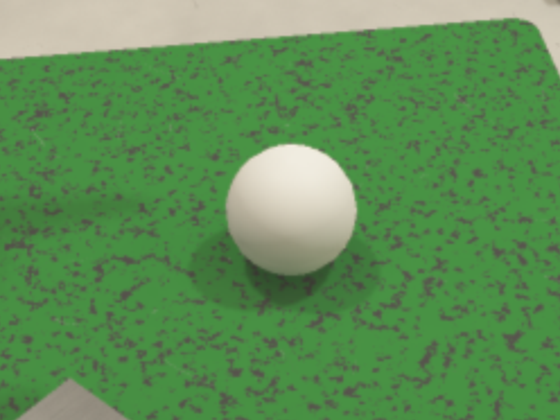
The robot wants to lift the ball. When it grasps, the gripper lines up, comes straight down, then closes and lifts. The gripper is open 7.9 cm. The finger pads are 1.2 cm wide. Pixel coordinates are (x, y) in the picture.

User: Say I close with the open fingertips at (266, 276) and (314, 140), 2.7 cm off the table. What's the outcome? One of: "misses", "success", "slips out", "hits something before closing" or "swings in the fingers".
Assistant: success
